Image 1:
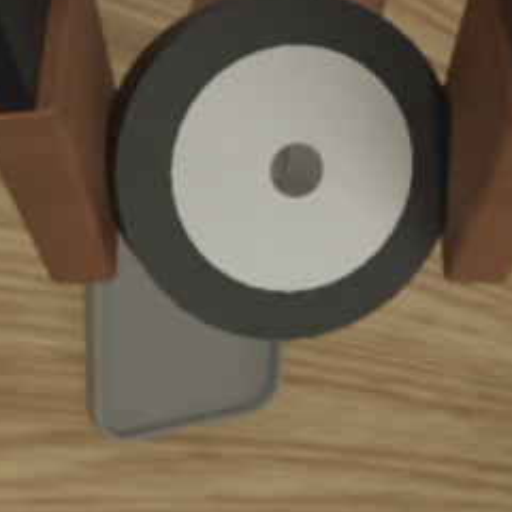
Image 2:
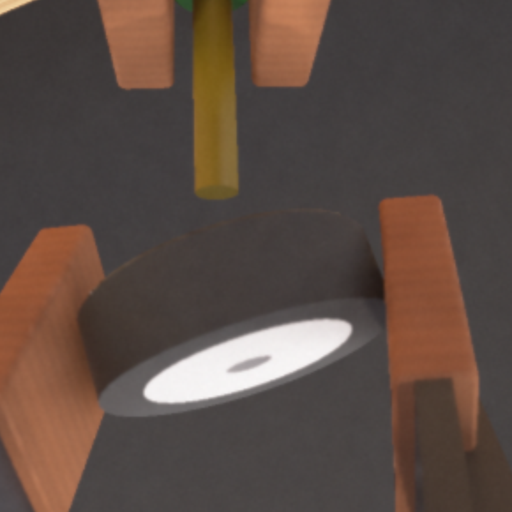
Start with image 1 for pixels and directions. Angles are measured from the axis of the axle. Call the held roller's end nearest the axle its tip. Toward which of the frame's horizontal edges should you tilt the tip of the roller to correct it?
Toward the top edge
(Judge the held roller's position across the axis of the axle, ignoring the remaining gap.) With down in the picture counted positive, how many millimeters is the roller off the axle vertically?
9 mm
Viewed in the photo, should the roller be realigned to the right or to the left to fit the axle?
Right
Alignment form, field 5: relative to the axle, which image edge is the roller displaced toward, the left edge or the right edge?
Left edge
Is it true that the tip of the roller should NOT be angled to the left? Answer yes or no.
yes
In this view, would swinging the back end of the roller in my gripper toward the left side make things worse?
No
